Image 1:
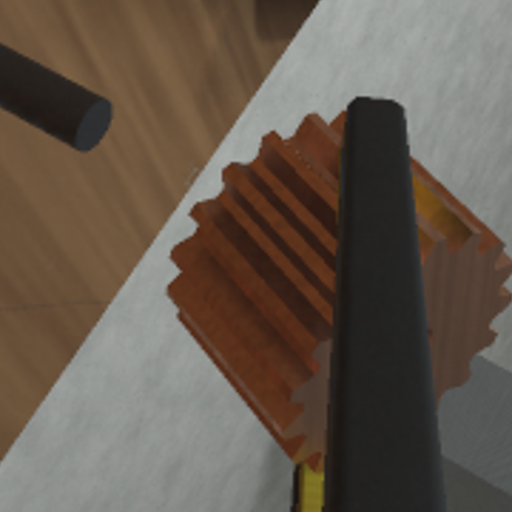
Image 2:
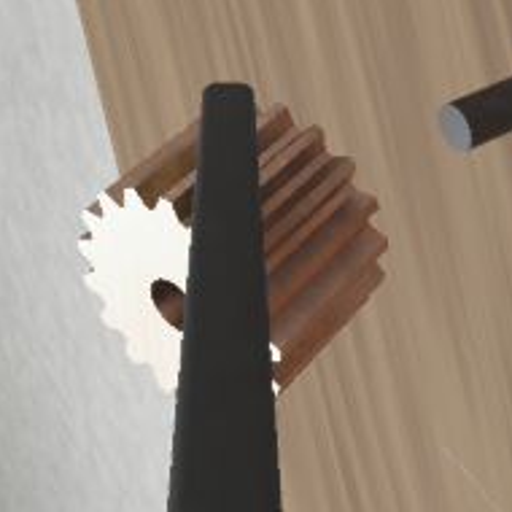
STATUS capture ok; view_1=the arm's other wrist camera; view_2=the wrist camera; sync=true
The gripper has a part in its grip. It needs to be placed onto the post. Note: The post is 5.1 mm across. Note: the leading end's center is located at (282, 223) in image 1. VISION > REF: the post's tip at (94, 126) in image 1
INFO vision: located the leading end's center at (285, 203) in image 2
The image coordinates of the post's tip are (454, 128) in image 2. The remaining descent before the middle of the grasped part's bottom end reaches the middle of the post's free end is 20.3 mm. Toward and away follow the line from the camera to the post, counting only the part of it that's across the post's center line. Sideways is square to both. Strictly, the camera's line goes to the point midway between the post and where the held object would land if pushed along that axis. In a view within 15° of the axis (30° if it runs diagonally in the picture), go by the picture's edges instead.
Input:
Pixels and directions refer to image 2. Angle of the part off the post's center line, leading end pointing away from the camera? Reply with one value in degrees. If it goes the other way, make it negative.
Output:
+15

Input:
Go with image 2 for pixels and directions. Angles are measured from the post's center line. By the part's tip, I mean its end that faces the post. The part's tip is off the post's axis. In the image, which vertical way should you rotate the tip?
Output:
Down

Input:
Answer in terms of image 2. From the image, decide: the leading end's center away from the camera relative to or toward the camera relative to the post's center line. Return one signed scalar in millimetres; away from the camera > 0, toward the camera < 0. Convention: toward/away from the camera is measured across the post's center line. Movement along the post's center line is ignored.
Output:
+0.4
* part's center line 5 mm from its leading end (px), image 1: (318, 261)
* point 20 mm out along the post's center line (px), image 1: (279, 226)
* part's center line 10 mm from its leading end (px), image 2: (219, 264)
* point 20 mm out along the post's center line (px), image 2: (288, 198)
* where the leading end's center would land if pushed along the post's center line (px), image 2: (453, 132)
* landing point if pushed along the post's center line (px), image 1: (94, 121)

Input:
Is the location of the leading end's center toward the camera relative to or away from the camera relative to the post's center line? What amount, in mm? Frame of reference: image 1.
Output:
0.4 mm toward
